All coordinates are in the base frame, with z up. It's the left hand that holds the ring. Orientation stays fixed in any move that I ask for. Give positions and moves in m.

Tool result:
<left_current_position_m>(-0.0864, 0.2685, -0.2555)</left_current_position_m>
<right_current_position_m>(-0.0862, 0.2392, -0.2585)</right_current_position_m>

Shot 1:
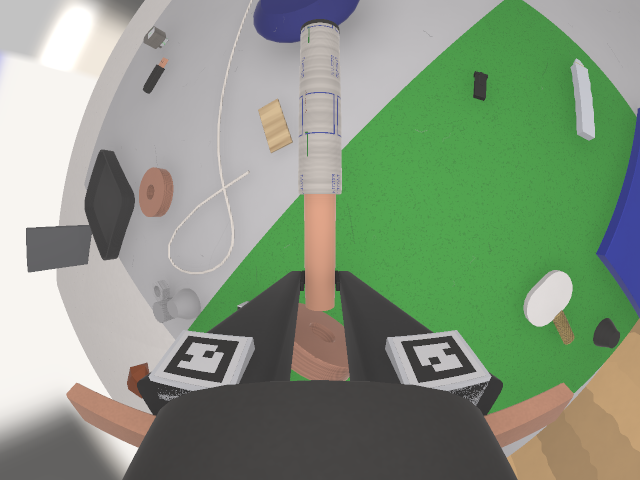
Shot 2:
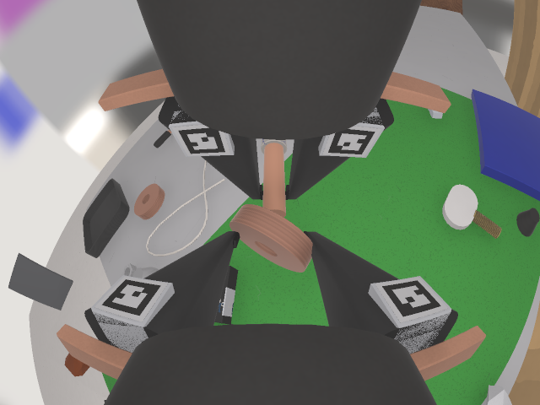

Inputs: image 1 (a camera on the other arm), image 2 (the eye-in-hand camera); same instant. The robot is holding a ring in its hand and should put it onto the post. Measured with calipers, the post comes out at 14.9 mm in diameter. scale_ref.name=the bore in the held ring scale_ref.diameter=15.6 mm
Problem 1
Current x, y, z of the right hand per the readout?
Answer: (-0.0862, 0.2392, -0.2585)
